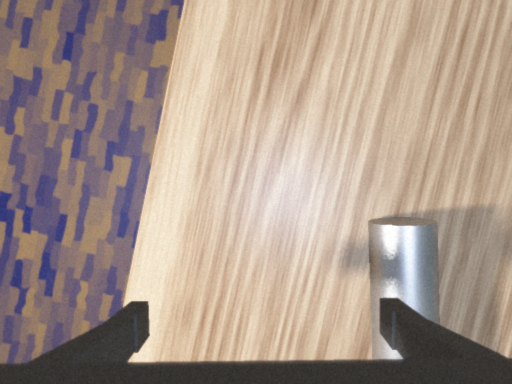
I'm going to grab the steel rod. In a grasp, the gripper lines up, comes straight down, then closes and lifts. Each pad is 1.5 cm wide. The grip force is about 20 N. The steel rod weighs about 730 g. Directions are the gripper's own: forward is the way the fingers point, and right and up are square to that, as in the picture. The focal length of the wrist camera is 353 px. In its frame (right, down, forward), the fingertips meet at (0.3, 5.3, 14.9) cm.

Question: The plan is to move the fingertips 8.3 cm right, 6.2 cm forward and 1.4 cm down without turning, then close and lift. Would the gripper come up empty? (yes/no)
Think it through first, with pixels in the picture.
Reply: Open fingertips: (320, 297) and (484, 294)
Their height above the table: 1.2 cm
Way in: clear.
The fingers overlap it by 2.5 cm from their tips.
Width at the pads: 3.6 cm
Once gripped, the pads press on it head-on.
Weight: about 730 g
Center of mass: (403, 297), 0.1 cm horizontally from the middle of where it's gripped
The pads can hold that.
Answer: no

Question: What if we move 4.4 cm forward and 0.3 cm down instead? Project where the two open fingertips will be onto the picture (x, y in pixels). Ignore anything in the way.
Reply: (175, 291) and (352, 288)

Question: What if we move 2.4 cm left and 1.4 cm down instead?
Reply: (93, 350) and (321, 347)
